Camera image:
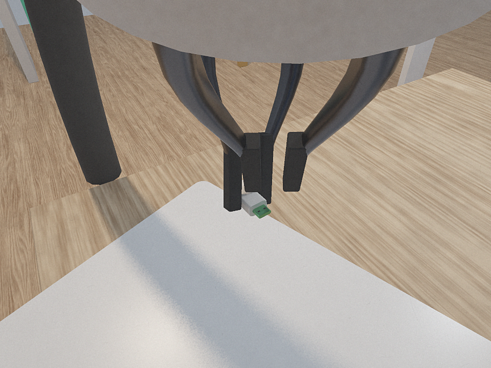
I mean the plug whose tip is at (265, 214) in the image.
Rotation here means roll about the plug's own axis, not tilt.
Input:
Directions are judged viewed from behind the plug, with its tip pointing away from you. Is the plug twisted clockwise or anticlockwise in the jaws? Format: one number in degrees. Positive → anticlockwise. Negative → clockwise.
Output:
-18
